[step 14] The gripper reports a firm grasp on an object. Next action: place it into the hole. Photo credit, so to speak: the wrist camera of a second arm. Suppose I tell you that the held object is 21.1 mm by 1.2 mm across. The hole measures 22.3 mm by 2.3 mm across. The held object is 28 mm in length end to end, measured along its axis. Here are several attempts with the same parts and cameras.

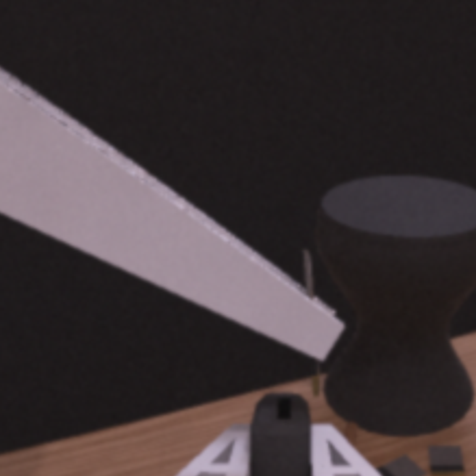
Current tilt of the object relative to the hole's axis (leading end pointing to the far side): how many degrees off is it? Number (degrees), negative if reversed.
-3.4
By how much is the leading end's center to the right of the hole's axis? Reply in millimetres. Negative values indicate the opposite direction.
6.7
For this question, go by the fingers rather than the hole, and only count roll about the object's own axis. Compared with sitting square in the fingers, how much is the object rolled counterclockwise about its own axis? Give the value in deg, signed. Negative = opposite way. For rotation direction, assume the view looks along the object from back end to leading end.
-2.7
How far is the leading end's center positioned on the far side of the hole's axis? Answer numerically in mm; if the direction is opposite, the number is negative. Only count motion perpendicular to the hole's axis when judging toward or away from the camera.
1.2
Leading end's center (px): (316, 390)
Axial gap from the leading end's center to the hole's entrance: 3.3 mm

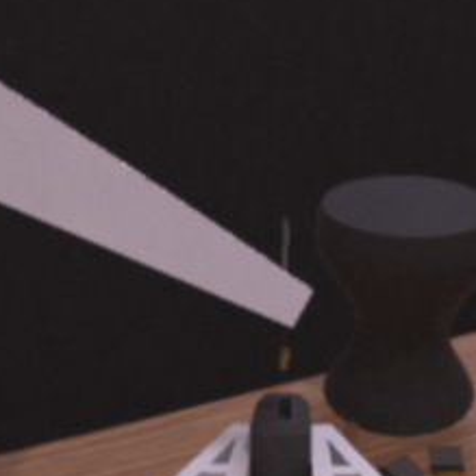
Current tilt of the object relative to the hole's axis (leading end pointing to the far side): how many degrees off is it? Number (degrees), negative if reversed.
0.0
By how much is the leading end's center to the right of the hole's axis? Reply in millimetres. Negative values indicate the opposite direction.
0.0
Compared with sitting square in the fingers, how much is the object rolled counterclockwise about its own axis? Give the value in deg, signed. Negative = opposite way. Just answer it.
0.0
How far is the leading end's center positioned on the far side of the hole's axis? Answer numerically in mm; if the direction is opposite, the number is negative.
0.0
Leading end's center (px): (284, 361)
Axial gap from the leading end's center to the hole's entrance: 9.3 mm

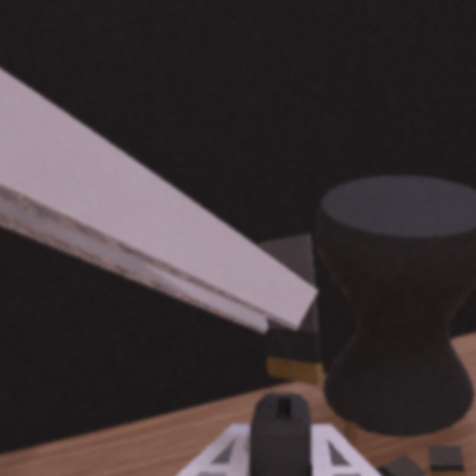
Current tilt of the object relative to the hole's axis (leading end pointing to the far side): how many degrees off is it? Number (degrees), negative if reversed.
-0.3
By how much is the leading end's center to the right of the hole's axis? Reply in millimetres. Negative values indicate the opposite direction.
2.0
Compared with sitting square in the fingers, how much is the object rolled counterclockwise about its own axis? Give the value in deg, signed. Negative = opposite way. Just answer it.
26.4
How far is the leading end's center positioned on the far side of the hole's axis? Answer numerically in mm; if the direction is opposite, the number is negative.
-2.9
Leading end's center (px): (294, 379)
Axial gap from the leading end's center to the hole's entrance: 6.1 mm

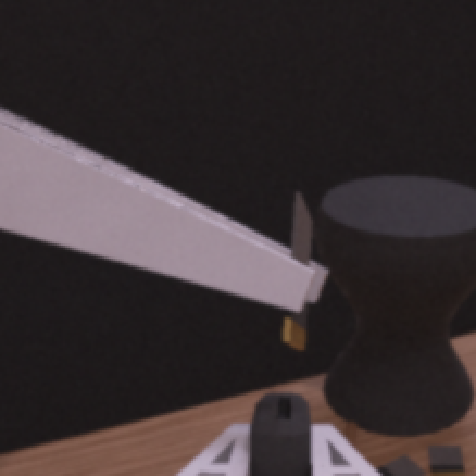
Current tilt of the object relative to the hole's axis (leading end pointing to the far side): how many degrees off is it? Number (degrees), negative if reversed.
-10.7
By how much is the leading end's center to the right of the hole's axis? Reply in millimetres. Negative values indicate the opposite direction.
2.0
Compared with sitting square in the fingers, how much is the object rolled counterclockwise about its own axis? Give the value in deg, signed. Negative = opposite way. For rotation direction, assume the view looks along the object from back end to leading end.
-1.4
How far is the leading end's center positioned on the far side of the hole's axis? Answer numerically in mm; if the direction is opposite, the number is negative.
-4.3
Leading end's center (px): (294, 345)
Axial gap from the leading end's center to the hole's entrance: 13.0 mm

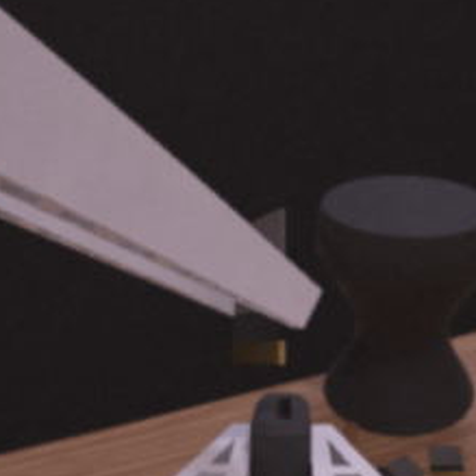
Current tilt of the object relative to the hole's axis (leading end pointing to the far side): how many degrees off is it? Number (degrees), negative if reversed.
-8.5
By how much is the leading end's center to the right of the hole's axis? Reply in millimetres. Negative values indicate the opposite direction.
-5.4
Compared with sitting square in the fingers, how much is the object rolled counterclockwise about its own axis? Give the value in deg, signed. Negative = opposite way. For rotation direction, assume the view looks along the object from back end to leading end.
-0.3
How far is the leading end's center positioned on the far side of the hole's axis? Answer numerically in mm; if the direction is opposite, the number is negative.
-8.1
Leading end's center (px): (256, 364)
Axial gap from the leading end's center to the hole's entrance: 9.9 mm

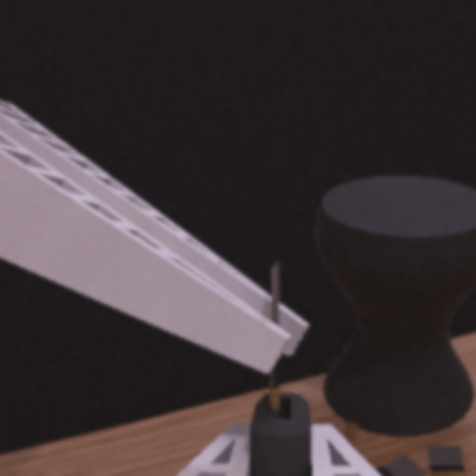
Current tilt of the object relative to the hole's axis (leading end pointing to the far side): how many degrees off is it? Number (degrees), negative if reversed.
-3.5
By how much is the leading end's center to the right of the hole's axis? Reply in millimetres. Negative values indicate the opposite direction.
-2.1
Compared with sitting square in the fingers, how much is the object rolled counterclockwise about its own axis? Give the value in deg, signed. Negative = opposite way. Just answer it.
12.5
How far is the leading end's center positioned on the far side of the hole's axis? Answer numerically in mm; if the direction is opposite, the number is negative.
0.2
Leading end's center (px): (273, 402)
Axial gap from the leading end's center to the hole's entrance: 0.8 mm

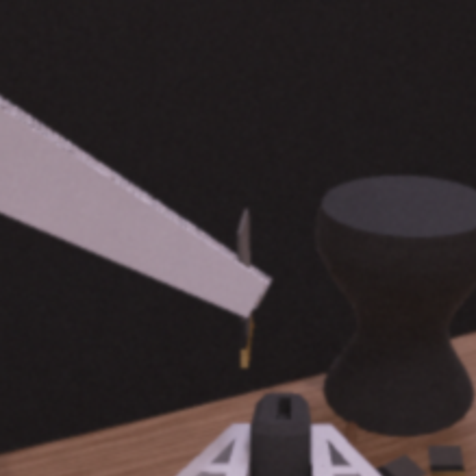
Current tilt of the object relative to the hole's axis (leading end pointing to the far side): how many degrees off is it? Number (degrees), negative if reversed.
17.6
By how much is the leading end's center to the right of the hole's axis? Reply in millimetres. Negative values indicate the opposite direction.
-7.8
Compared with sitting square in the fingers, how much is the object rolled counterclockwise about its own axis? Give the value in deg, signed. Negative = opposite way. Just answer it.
-0.2
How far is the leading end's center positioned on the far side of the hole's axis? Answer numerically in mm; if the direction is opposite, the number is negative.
10.0
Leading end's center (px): (247, 346)
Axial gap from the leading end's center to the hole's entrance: 11.2 mm

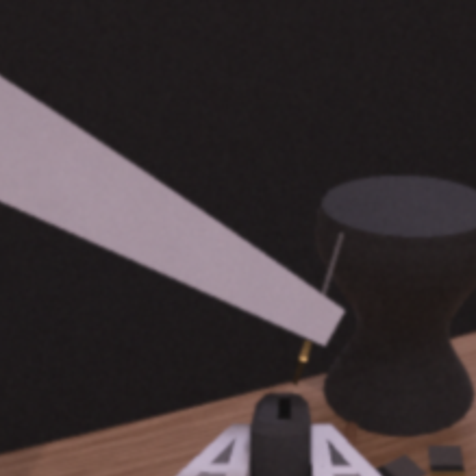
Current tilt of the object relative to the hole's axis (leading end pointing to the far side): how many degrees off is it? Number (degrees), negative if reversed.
-23.9
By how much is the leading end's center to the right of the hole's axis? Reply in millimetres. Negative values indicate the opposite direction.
2.8
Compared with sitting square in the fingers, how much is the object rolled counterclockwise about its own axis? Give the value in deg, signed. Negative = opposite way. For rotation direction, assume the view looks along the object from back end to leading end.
-2.2
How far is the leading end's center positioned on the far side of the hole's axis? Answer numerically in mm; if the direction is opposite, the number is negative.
-0.1
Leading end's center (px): (298, 373)
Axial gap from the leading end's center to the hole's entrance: 6.9 mm
